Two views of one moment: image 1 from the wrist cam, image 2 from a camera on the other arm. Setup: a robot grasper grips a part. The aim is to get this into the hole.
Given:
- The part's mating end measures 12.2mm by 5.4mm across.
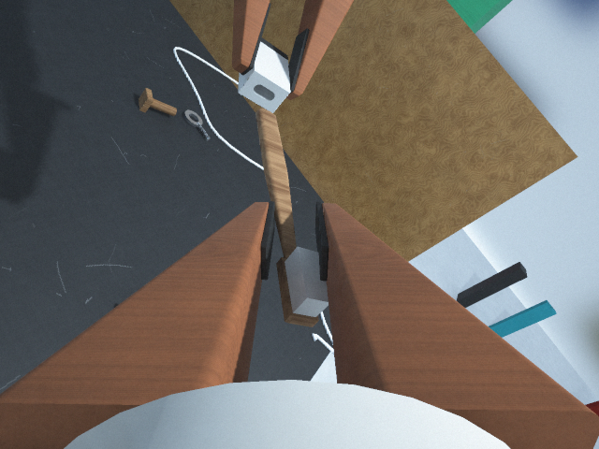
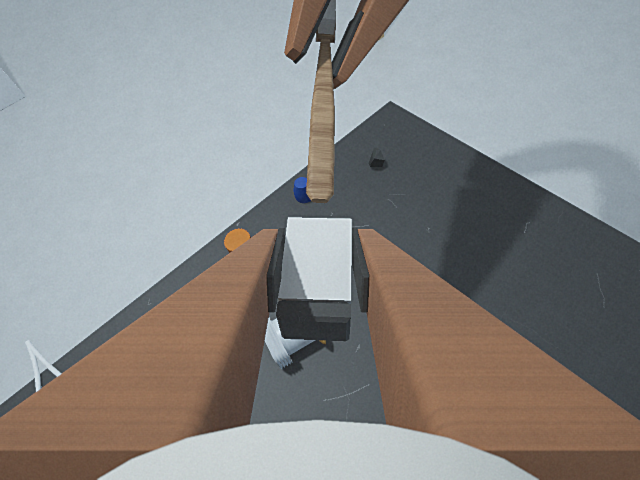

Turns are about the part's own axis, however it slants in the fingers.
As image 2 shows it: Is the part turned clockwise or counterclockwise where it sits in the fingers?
counterclockwise
